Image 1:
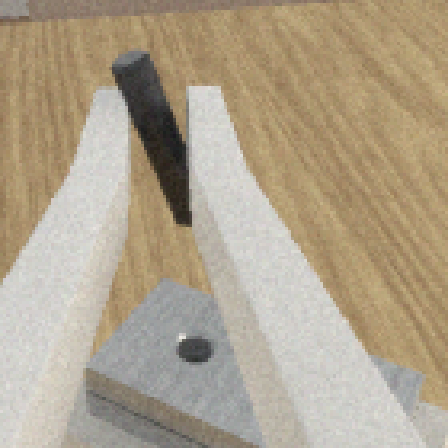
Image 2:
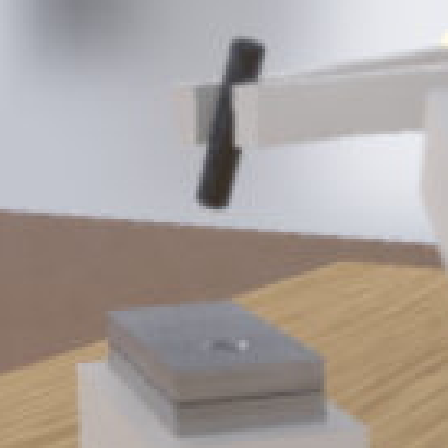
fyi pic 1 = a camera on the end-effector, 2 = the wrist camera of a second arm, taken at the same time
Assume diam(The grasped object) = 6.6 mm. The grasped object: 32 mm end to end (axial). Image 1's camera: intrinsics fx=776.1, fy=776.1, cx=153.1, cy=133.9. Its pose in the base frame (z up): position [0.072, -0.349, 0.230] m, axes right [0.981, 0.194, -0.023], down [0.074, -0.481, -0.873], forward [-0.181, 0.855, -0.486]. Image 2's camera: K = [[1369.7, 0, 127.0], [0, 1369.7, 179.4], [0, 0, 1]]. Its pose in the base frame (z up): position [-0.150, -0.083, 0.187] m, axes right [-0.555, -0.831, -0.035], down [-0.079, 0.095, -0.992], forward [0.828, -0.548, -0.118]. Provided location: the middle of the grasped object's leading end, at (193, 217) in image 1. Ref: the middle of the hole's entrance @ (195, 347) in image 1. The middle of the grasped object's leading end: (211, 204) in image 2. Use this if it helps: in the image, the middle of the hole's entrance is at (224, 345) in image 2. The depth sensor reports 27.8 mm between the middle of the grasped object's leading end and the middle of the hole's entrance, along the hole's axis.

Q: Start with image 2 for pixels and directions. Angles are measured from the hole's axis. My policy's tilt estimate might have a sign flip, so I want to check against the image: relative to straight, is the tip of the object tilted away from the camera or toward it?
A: The tip is tilted away from the camera.

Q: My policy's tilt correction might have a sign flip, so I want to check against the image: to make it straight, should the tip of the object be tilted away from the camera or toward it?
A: The tip should be tilted toward the camera.

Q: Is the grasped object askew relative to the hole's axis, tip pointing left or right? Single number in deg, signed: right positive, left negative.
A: -14

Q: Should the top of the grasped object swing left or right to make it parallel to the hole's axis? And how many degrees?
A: left, 14°

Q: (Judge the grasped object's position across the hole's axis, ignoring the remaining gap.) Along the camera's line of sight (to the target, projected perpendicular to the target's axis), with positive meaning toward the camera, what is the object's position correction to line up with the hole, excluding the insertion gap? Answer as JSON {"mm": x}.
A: {"mm": -2.4}

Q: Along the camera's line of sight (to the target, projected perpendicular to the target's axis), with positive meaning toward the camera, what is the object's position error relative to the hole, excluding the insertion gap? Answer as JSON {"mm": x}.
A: {"mm": 2.4}

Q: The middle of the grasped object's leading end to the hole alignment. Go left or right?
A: right
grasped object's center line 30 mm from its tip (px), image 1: (133, 70)
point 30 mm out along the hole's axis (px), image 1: (195, 216)
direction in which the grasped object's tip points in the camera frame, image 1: [0.34, 0.82, 0.46]
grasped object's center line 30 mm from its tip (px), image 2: (246, 53)
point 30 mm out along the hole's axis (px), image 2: (220, 191)
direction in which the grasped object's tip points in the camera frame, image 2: [-0.19, 0.92, 0.33]
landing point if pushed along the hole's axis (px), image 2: (215, 348)
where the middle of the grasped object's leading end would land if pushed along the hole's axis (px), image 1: (193, 335)
